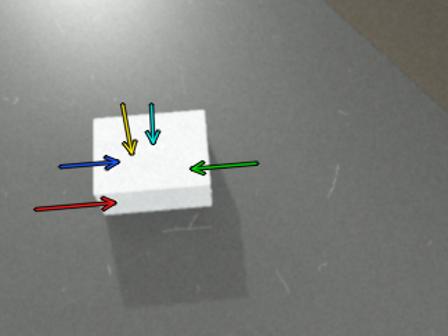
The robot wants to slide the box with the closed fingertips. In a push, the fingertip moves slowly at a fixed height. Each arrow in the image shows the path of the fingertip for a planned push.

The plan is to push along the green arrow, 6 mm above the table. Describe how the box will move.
It slides along with almost no turn.
